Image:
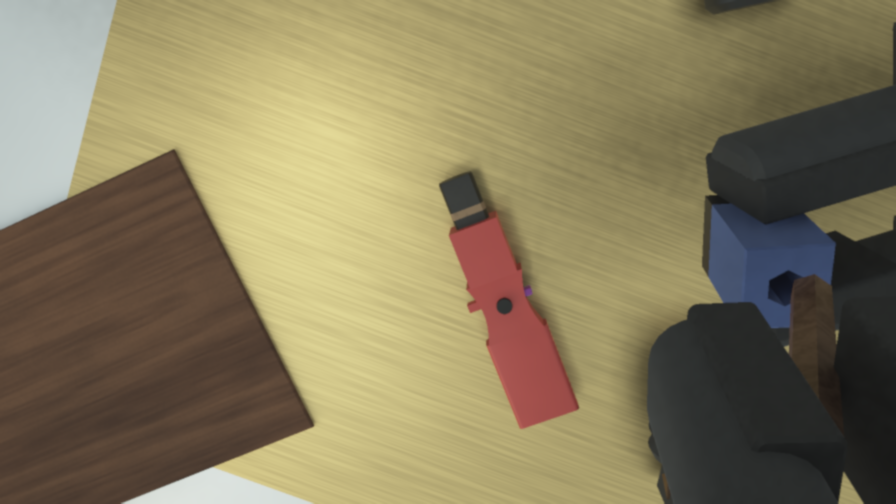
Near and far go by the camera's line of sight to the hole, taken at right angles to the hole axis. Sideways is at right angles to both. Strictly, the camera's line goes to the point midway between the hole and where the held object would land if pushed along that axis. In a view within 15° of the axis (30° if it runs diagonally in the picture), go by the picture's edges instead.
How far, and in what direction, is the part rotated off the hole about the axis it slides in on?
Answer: 5 degrees clockwise
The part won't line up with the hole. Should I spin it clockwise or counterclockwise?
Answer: Spin it 5° counterclockwise.
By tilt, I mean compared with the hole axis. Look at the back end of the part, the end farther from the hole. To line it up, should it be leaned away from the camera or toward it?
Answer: Away
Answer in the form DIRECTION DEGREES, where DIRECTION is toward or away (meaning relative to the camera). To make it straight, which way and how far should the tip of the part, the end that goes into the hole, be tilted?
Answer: toward 15
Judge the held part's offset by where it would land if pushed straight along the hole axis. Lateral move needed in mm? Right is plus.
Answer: -3.0 mm
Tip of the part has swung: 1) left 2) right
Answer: 2
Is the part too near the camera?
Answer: Yes
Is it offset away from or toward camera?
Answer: Toward
